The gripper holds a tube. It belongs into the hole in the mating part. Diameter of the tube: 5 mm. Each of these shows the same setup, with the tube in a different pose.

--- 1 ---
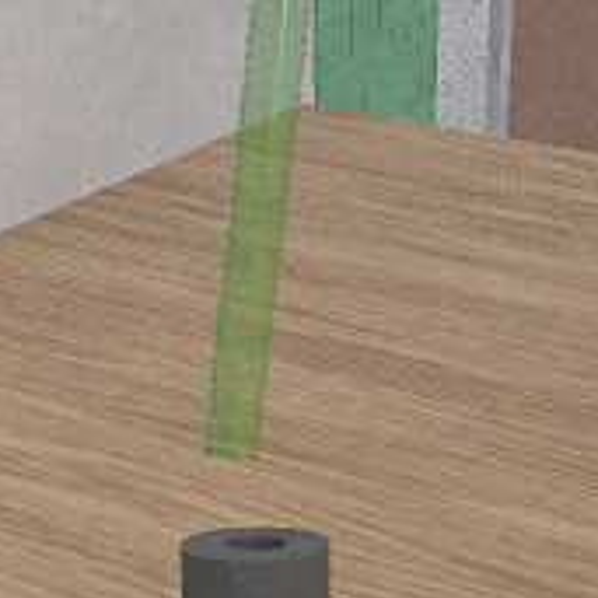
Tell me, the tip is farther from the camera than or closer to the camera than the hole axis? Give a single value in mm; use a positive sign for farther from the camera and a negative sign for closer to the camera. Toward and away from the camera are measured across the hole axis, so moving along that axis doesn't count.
-0.3
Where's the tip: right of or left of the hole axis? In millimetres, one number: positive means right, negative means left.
-2.1
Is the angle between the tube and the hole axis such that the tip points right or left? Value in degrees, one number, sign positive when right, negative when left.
-8
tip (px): (229, 455)
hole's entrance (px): (255, 543)

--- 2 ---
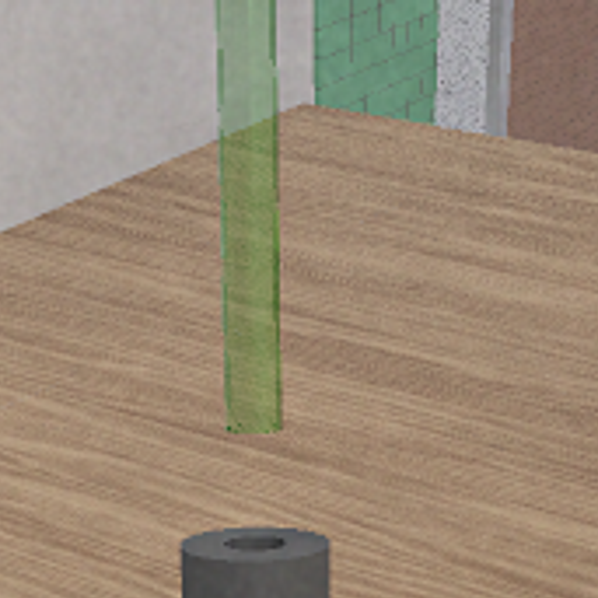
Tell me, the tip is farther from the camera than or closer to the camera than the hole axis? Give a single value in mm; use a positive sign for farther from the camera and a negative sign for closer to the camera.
0.0
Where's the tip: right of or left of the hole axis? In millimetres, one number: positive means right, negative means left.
0.0
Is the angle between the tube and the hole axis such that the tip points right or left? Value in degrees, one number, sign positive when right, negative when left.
0
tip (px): (253, 429)
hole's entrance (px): (255, 543)

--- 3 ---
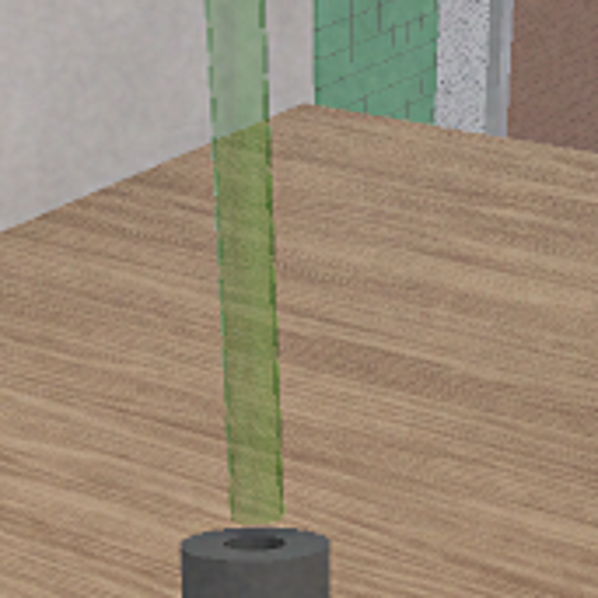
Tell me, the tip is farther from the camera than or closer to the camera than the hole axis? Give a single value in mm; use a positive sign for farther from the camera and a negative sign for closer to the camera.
+3.3
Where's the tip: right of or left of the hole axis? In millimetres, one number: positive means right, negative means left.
+0.2
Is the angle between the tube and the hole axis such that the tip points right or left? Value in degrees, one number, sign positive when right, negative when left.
+1
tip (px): (257, 517)
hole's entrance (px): (255, 543)

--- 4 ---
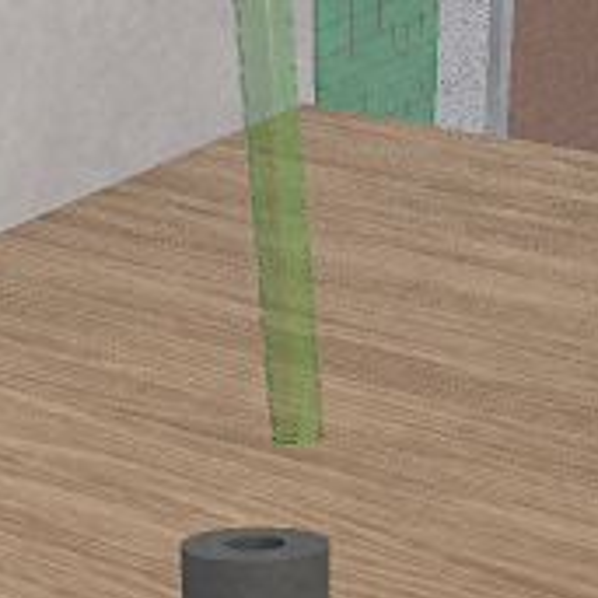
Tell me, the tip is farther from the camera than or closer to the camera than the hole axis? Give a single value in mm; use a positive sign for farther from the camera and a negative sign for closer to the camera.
+7.4
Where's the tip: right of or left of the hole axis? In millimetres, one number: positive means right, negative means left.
+4.0
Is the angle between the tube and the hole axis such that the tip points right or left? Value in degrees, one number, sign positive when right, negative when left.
+4
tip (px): (298, 438)
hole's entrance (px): (255, 543)

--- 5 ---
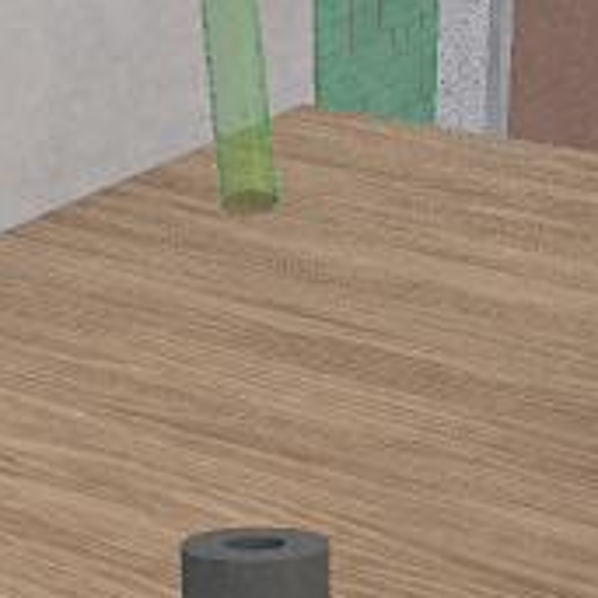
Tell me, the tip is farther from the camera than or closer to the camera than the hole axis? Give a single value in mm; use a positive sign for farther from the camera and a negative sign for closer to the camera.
0.0
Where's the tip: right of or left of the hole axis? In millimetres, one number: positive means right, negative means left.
0.0
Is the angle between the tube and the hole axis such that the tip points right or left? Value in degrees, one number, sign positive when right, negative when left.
+4
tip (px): (248, 203)
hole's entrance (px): (255, 543)

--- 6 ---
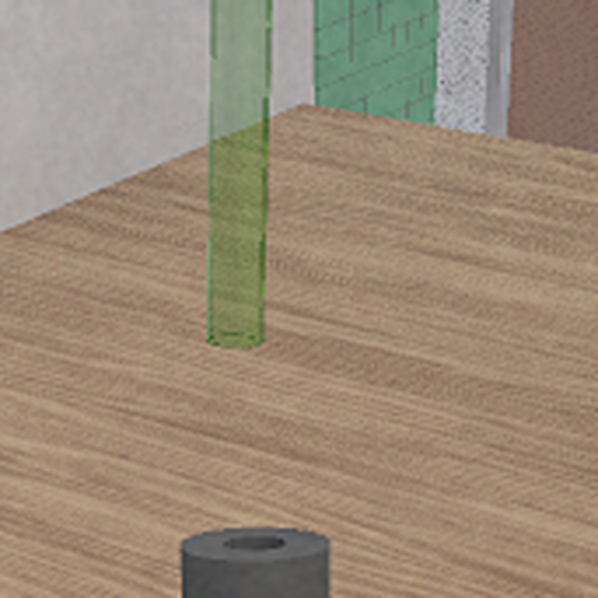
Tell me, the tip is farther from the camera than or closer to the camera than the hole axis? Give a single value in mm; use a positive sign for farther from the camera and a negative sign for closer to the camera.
-0.9
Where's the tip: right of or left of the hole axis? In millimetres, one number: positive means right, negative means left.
-1.5
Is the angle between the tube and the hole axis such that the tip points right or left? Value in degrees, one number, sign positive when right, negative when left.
-2
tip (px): (234, 341)
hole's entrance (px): (255, 543)

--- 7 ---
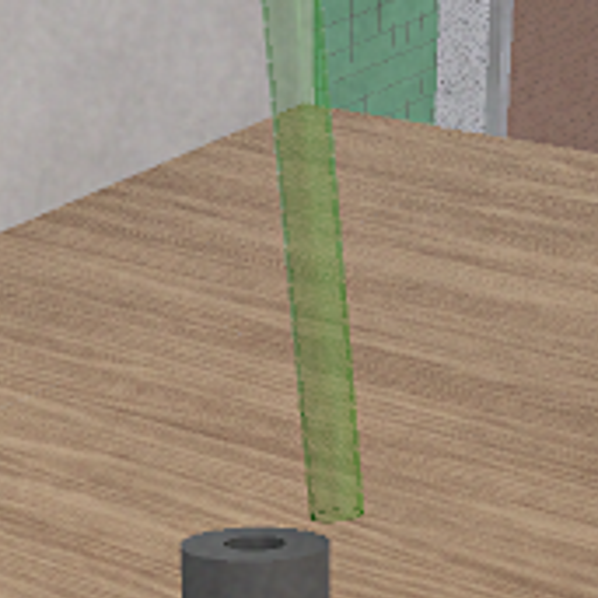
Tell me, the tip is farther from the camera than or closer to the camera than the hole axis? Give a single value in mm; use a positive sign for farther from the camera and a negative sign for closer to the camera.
+1.7
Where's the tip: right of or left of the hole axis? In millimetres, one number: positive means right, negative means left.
+7.4
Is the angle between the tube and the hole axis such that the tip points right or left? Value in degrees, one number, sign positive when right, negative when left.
+5
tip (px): (337, 515)
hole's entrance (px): (255, 543)

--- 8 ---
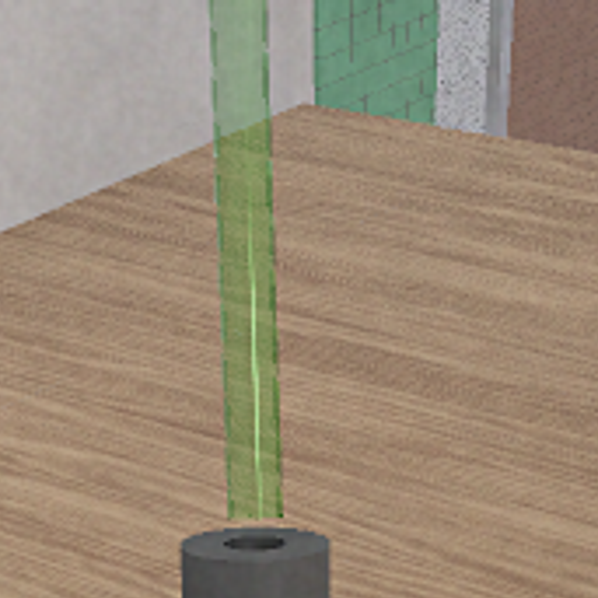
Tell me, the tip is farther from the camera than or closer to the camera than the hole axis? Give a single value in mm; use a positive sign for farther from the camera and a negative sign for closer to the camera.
+0.2
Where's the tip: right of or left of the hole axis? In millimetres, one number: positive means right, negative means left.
0.0
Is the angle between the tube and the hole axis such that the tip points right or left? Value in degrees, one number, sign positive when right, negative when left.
+1
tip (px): (255, 517)
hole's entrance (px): (255, 543)
